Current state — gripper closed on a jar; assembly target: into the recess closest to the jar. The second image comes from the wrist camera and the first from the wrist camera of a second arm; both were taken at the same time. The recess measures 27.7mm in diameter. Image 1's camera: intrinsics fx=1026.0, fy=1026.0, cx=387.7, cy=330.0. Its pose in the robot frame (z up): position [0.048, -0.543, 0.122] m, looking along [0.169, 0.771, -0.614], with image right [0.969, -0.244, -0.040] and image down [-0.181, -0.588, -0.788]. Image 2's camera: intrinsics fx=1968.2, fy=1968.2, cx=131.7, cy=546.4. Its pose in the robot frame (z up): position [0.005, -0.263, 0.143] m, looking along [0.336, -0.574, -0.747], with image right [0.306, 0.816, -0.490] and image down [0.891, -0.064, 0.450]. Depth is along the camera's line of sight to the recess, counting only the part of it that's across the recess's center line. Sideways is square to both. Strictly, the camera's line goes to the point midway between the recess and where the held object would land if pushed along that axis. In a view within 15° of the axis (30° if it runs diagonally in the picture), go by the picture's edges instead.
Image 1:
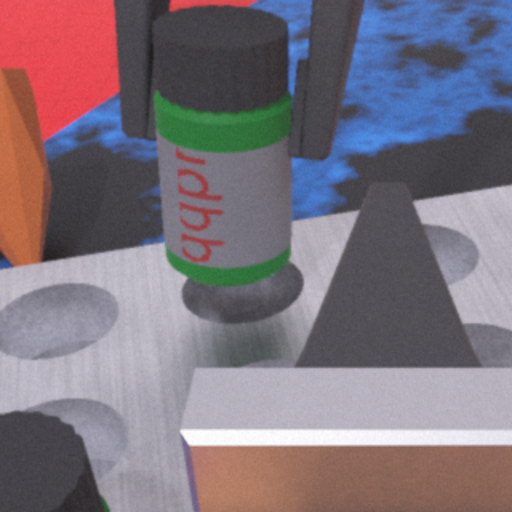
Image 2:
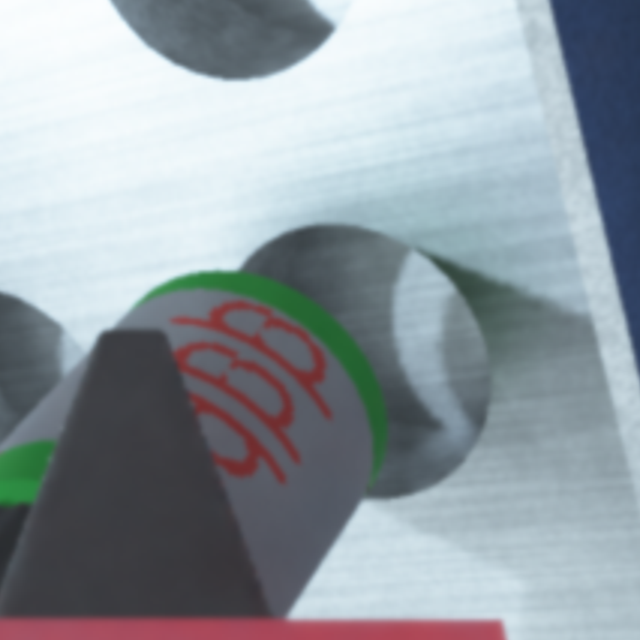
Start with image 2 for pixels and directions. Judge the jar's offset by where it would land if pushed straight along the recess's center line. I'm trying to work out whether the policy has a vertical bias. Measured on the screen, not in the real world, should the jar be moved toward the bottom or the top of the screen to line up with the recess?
Bottom
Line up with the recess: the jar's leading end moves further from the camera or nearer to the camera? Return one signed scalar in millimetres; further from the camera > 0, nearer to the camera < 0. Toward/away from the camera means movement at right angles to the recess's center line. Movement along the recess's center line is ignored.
-2.5
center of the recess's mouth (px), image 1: (242, 286)
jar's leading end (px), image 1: (229, 258)
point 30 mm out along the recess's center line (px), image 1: (224, 169)
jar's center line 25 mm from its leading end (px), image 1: (225, 152)
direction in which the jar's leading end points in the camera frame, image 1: [-0.06, 0.82, 0.57]
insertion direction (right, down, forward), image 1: [0.04, 0.79, 0.61]
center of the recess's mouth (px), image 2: (349, 366)
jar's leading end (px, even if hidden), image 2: (253, 394)
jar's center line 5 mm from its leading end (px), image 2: (232, 422)
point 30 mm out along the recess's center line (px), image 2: (199, 506)
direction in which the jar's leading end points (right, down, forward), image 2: [0.43, -0.54, 0.73]
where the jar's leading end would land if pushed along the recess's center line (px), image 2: (304, 350)
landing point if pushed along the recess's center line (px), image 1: (235, 298)
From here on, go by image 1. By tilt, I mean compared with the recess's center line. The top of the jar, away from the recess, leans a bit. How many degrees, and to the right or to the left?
6° to the right
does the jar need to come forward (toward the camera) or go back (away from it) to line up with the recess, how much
back, 4.2 mm
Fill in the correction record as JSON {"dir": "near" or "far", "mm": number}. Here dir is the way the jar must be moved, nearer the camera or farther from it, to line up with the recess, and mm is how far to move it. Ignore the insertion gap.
{"dir": "far", "mm": 4.2}
